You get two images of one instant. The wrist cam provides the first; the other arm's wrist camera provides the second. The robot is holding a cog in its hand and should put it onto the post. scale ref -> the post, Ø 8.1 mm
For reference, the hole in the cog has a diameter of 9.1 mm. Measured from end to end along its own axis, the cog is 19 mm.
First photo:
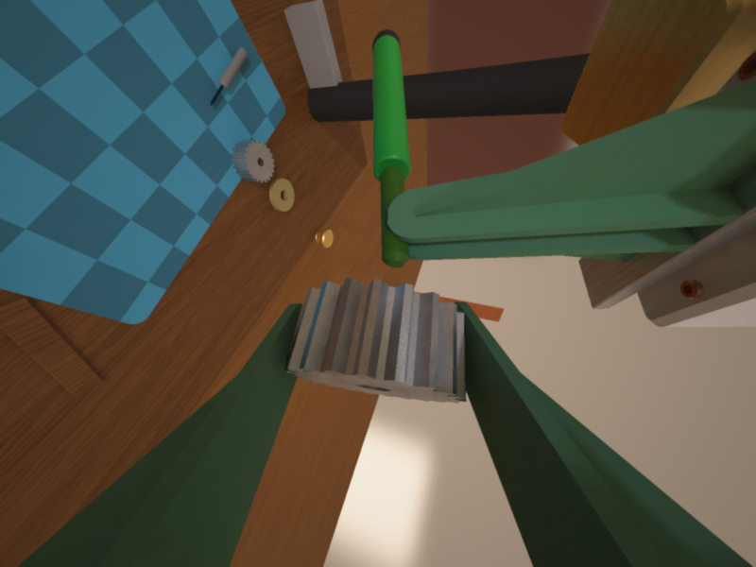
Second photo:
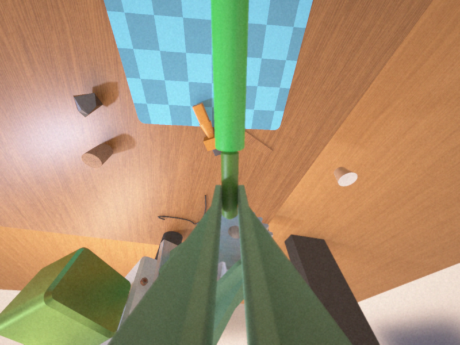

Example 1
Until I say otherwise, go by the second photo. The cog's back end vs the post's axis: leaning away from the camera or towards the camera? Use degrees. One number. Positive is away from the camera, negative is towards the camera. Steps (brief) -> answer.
Leading end at (235, 231)
10 mm back along its center line: (233, 243)
If it were straight, that would be at (235, 245)
The difference has a component of 1.7 px away from the camera
At about 1.3 px/mm, that's 1.7 / 1.3 = 1.3 mm
Its back end leans asin(1.3 / 10) = 7° that way, so its leading end points towards the camera
So: 7

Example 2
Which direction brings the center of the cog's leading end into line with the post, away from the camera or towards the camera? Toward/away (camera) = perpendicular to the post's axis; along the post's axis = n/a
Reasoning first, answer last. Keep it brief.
The second photo: leading end at (235, 231), post at (229, 216)
The first photo: leading end at (383, 315), post at (395, 264)
Let g be the gap along the axis, d the offset away from the second photo's camera, and s the offset to the right in the second photo
s ≈ 3.3 mm
In the second photo it looks 8.4 mm out along the axis: 0.81 g - 0.59 d + 0.01 s = 8.4
In the first photo it looks -4.2 mm across the axis (right is positive): -0.98 d + 0.2 s = -4.2
Solving: g = 13.9 mm, d = 5.0 mm
So: towards

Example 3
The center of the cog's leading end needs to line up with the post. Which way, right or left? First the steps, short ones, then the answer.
Leading end at (235, 231), post at (229, 216)
Gap along the axis ≈ 13.9 mm
Pushed straight on, it lands at (236, 211)
Its miss has a component of 6.2 px right
Scale that way ≈ 1.87 px/mm
Offset = 6.2 / 1.87 = 3.3 mm
So: left
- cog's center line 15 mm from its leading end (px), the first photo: (375, 371)
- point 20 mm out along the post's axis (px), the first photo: (398, 333)
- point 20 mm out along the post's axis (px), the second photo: (229, 246)
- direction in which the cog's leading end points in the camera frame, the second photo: [0.10, -0.89, -0.45]
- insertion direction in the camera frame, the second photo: [0.00, -0.94, -0.33]
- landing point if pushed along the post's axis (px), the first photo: (382, 271)

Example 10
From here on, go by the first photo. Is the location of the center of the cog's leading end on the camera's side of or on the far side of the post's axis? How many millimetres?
far side, 4.4 mm

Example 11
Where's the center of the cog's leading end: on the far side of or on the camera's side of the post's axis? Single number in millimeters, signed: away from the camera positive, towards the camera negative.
4.4
